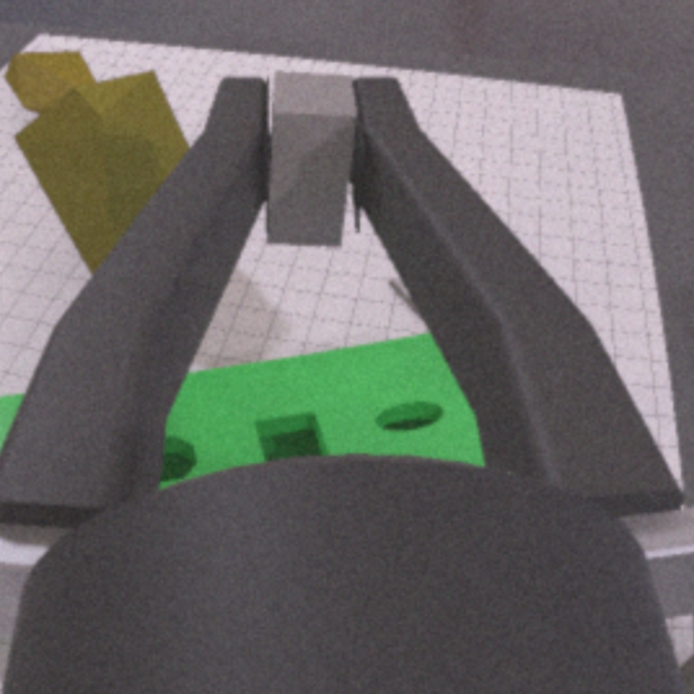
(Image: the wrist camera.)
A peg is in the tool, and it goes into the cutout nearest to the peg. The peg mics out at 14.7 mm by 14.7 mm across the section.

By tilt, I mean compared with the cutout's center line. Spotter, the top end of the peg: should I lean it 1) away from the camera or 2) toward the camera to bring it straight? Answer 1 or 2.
1
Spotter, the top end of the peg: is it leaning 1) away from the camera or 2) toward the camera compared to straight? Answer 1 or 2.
2
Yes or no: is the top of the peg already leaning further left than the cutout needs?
no
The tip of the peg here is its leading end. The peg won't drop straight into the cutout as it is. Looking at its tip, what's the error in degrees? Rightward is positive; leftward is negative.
-3.1°
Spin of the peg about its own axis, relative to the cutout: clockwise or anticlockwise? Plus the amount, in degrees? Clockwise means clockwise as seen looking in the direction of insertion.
12.8° clockwise
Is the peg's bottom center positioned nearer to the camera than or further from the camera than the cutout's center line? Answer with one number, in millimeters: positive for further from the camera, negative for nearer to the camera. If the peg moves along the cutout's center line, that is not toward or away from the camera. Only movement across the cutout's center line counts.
7.5
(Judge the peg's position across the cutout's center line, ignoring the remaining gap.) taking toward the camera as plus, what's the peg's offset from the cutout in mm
-7.5 mm
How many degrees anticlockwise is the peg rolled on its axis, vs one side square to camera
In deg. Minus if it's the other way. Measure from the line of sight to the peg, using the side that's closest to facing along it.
4.3
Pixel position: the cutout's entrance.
(291, 438)
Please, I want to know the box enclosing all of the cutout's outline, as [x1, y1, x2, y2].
[253, 411, 330, 467]
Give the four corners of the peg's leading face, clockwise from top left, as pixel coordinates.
(267, 198), (337, 201), (341, 247), (266, 244)
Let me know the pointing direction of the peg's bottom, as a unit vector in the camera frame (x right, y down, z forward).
[-0.05, 0.83, 0.56]
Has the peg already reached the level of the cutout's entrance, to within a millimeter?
No
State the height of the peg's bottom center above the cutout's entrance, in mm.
58.4
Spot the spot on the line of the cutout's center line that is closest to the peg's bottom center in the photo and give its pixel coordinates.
(293, 244)
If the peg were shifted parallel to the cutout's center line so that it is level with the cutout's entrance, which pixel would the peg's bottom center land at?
(299, 415)
